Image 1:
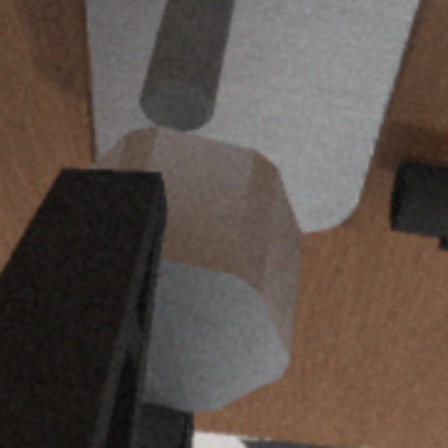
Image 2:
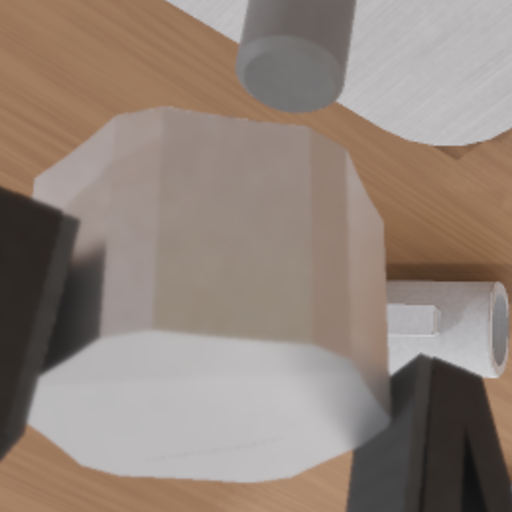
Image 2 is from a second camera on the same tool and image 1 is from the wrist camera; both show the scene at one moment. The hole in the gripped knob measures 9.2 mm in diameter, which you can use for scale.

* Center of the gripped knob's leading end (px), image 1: (186, 215)
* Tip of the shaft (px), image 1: (175, 111)
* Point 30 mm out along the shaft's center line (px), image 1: (129, 335)
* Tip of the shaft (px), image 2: (288, 82)
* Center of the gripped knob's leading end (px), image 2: (213, 209)
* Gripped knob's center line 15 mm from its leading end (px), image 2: (208, 386)
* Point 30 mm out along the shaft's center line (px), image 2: (232, 406)
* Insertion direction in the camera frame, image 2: [0.05, -0.86, 0.51]
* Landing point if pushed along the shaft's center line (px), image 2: (237, 86)
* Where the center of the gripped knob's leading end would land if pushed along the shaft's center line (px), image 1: (202, 130)

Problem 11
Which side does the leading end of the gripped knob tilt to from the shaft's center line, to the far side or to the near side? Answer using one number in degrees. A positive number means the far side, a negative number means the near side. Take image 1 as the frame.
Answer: +8

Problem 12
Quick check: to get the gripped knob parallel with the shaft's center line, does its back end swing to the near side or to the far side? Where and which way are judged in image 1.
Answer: Far side

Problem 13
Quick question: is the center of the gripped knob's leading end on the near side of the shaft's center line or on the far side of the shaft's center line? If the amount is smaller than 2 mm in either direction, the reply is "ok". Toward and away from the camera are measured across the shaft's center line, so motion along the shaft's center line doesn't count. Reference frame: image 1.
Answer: Far side

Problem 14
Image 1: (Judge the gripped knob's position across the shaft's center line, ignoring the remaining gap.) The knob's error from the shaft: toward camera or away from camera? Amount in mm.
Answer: Away from camera, 2.4 mm.

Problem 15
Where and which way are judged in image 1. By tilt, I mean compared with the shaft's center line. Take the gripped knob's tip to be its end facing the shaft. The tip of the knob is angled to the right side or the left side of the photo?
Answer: It is angled to the right side.

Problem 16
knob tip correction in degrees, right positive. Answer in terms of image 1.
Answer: -2

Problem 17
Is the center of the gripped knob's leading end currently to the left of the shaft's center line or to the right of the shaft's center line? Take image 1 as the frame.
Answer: Right

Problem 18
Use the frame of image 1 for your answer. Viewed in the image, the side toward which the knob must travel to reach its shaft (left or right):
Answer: Left

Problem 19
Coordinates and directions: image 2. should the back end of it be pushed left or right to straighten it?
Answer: left
